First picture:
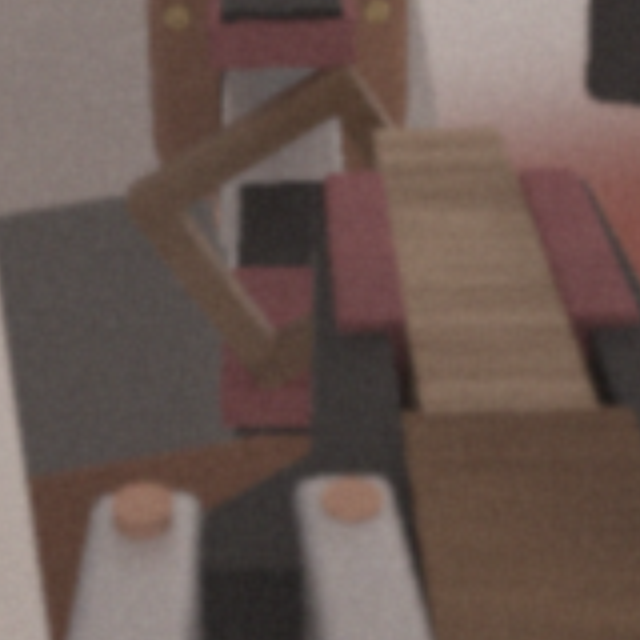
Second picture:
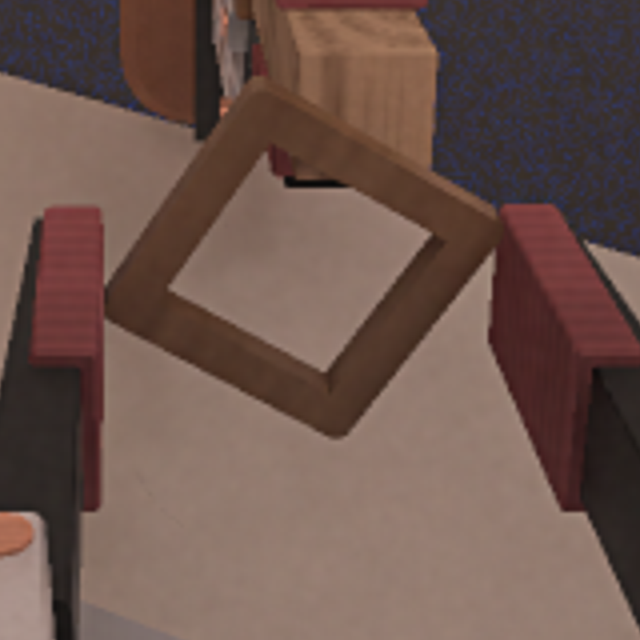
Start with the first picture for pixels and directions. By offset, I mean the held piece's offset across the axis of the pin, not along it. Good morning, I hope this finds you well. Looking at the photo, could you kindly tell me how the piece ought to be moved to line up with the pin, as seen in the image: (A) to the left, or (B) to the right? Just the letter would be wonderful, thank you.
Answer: B

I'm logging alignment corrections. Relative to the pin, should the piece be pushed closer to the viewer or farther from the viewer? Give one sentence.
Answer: It should be pushed closer to the viewer.

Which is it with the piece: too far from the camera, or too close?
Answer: Too far from the camera, 4.9 mm.
